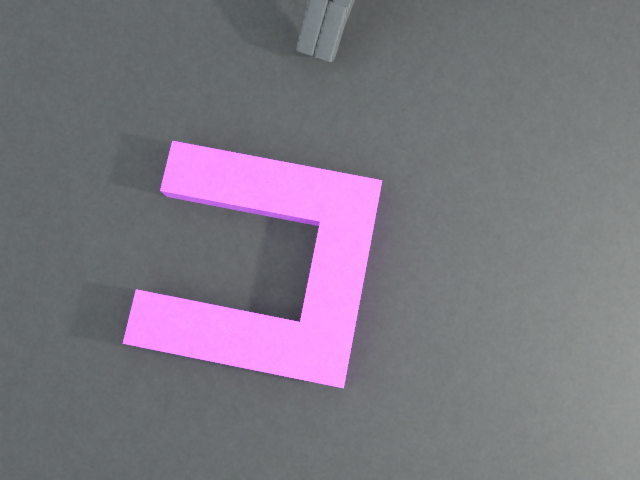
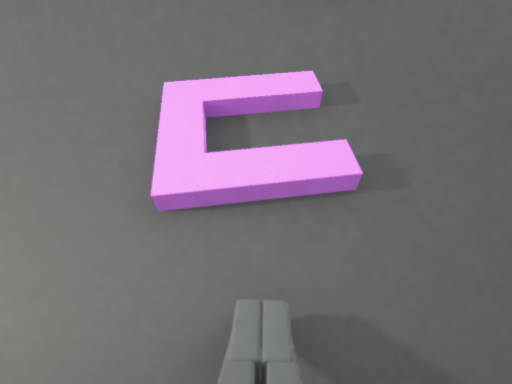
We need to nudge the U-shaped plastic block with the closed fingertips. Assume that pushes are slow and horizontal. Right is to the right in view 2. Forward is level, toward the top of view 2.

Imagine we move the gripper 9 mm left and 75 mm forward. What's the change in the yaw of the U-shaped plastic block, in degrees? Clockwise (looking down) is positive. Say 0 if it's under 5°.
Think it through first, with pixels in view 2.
The push goes from (261, 312) to (242, 166).
In view 2, it goes mostly up.
The center of mass is at (236, 130).
The push's line passes through the center of mass.
Pushing up, through the center of mass, slides it with almost no turn.
Answer: 0
